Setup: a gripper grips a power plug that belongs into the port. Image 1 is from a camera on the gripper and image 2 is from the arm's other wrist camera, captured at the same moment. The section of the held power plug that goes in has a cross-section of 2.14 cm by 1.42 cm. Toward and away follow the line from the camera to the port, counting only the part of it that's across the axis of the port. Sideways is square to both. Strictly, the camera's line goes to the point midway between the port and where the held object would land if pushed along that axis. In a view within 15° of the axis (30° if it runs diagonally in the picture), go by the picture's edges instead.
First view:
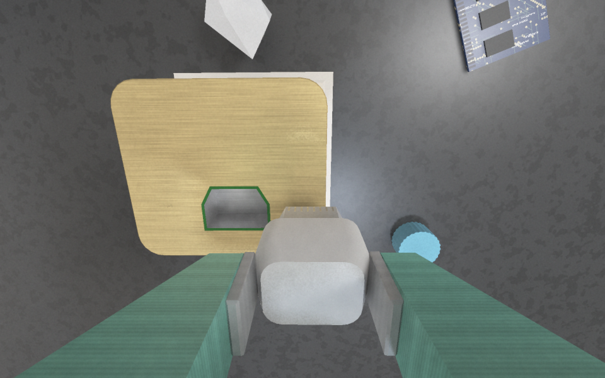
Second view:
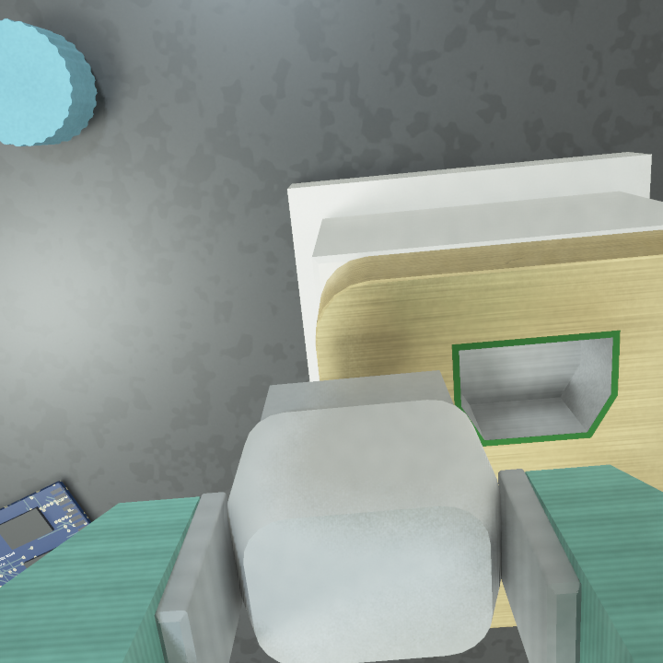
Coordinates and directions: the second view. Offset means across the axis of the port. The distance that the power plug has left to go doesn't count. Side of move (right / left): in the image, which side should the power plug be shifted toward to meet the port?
Right

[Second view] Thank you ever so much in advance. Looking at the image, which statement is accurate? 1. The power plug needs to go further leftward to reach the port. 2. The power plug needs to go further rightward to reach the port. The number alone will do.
2

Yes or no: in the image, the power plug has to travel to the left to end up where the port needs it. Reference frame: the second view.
No
